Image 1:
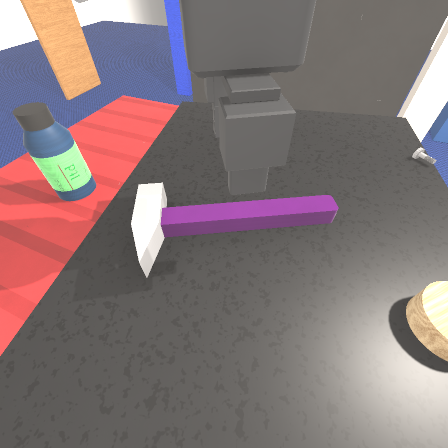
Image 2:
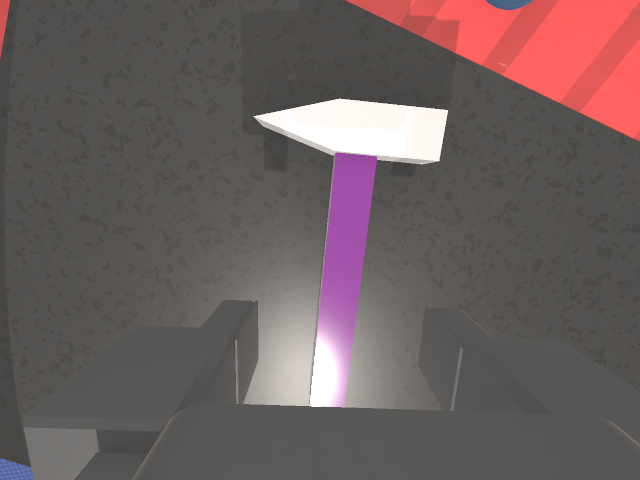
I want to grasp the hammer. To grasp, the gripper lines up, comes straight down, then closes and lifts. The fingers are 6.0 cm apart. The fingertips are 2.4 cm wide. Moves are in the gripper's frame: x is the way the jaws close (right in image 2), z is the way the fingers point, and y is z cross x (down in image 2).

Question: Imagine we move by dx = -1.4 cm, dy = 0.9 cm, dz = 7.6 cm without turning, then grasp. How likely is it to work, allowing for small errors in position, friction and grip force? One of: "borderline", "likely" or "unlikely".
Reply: borderline

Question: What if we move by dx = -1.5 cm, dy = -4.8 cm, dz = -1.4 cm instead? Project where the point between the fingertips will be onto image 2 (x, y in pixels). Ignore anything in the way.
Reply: [302, 201]

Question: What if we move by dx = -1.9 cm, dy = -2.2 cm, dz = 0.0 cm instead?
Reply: [288, 274]

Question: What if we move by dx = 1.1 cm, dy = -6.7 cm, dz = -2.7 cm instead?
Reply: [413, 125]

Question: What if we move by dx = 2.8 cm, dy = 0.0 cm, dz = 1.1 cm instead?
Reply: [406, 322]

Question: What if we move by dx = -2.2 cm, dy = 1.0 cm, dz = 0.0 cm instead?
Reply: [279, 355]

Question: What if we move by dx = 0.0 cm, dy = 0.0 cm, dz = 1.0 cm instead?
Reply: [338, 320]
